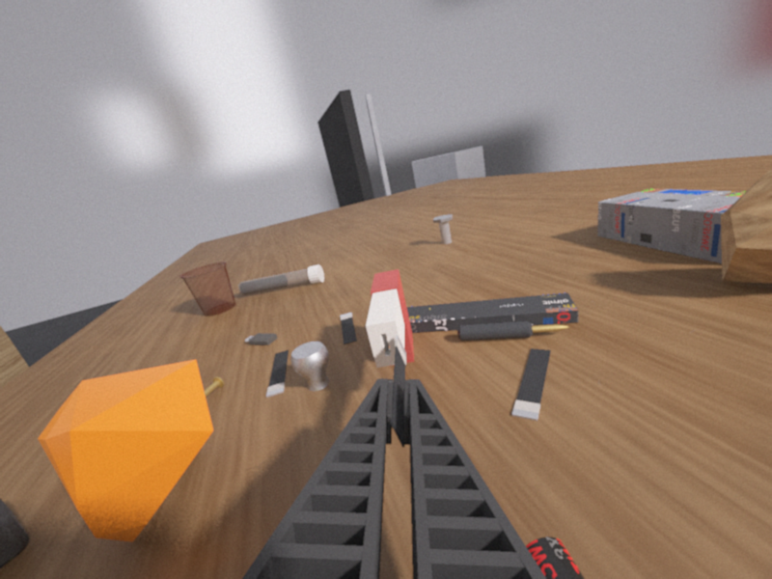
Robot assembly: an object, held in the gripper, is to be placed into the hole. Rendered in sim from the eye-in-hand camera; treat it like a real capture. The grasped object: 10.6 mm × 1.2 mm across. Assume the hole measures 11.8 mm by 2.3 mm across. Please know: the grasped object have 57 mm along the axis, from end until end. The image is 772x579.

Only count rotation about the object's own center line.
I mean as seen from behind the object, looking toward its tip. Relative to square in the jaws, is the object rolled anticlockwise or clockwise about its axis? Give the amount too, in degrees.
Anticlockwise, 22°

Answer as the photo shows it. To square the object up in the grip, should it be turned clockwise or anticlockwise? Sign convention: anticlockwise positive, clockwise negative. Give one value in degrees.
-22

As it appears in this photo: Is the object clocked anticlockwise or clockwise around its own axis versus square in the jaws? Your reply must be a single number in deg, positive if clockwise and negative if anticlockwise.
-22
